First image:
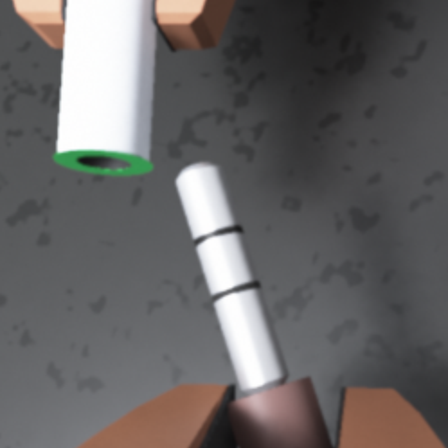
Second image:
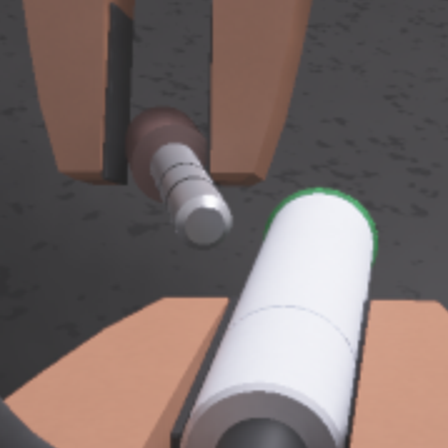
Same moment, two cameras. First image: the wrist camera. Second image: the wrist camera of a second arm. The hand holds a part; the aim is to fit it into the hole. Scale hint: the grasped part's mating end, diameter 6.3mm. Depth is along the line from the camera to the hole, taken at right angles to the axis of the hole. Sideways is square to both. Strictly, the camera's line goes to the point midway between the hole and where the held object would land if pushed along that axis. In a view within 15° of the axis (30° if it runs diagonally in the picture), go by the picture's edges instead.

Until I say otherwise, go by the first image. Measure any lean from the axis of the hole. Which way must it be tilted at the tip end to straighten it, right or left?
right
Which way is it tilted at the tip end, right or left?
left
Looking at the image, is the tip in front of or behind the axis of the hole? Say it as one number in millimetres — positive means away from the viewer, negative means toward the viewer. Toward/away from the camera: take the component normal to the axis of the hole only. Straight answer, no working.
-5.3
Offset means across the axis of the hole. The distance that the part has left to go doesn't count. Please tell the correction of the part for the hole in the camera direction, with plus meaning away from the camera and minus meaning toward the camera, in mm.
+5.3 mm
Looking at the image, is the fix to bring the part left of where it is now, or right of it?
The fix is to bring it left.
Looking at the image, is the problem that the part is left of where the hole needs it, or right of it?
It's right of it.
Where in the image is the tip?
(197,169)
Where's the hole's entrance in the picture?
(104,162)
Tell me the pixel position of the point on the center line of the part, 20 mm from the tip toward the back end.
(244,314)
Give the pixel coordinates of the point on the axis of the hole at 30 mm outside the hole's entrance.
(90,390)
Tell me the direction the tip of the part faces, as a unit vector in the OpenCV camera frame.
[-0.31, -0.94, 0.10]
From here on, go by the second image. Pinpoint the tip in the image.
(204,225)
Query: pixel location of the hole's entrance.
(320,243)
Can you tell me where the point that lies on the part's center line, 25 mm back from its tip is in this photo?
(177,172)
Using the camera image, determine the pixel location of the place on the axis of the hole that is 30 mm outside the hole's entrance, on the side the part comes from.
(340,169)
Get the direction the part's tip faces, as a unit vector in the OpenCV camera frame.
[0.31, 0.22, -0.93]
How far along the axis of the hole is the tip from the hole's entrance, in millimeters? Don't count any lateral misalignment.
1.1 mm
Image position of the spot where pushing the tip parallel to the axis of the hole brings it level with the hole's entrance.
(202,228)
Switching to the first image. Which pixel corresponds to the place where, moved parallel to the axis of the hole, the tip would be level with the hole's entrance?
(198,160)
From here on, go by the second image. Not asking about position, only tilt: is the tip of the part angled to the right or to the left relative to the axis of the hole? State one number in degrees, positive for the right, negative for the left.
+17
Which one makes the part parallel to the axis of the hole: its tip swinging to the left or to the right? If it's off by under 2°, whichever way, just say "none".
Left
